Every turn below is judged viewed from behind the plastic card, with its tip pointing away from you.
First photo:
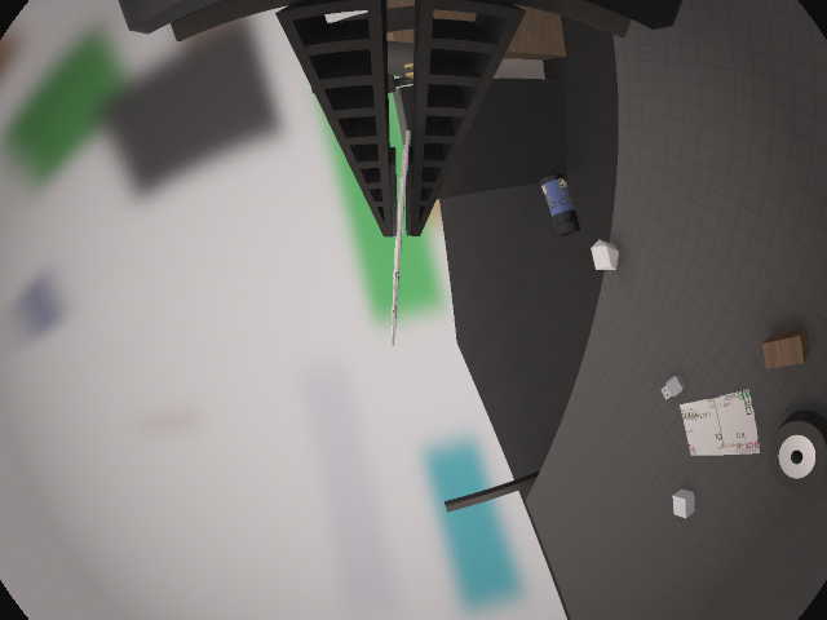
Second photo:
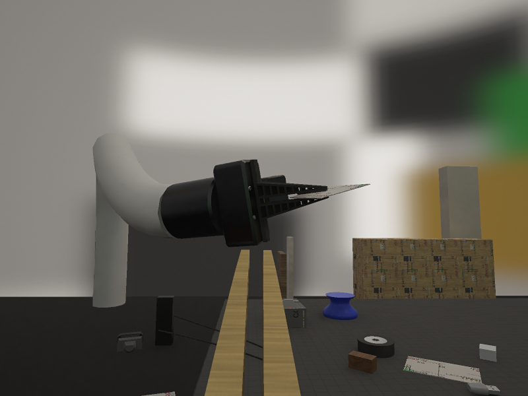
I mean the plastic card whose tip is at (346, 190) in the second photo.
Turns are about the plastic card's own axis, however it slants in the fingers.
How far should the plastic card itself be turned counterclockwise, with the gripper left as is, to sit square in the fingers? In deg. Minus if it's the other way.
5.0
